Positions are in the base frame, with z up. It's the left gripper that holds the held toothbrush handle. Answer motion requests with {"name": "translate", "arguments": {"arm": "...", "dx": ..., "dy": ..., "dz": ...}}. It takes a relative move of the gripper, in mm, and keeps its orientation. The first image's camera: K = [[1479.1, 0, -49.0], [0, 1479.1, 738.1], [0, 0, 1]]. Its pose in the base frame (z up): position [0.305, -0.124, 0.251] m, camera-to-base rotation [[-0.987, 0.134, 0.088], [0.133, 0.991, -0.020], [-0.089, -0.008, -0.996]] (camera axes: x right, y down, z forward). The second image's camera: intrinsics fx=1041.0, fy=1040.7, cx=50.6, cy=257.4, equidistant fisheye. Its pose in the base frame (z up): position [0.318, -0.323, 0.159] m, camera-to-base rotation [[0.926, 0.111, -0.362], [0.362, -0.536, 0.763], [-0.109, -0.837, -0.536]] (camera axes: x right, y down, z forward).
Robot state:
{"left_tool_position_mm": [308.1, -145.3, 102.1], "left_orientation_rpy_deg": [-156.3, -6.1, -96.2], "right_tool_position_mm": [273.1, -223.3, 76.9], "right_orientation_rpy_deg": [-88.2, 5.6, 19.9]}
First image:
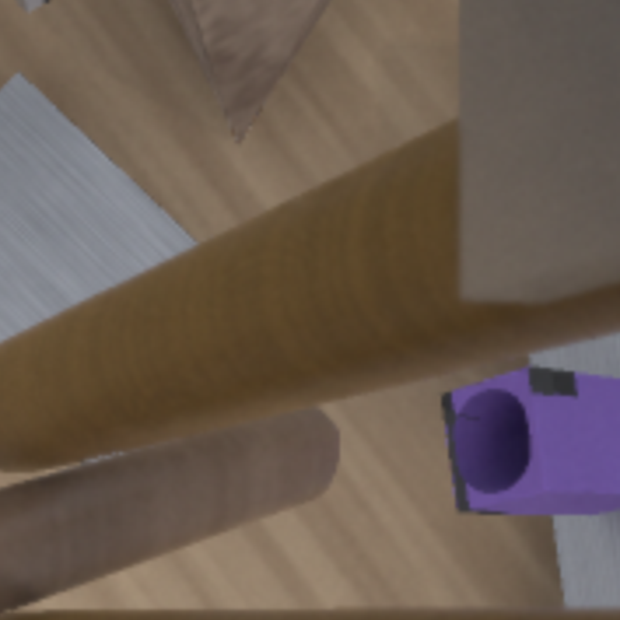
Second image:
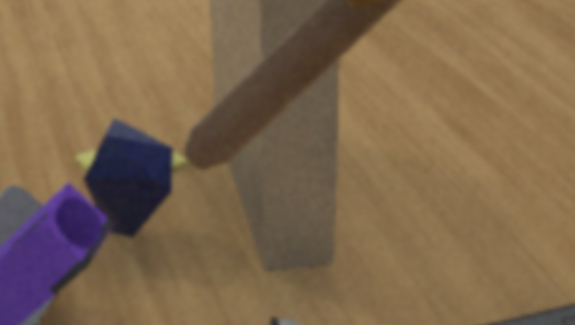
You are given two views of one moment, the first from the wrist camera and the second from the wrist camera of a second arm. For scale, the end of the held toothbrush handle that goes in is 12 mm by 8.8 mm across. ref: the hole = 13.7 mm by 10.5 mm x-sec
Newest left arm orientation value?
[-156.3, -6.1, -96.2]
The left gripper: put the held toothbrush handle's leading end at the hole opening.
{"name": "translate", "arguments": {"arm": "left", "dx": -24.9, "dy": -0.3, "dz": -16.6}}
